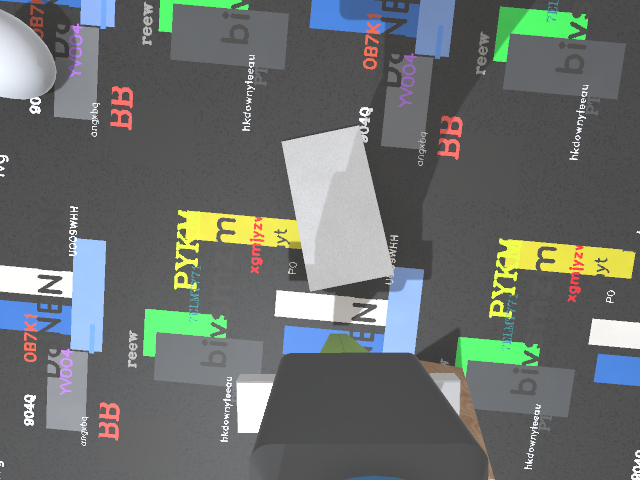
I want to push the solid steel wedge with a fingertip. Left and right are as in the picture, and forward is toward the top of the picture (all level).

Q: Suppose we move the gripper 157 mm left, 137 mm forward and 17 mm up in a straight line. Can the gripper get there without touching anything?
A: Yes.
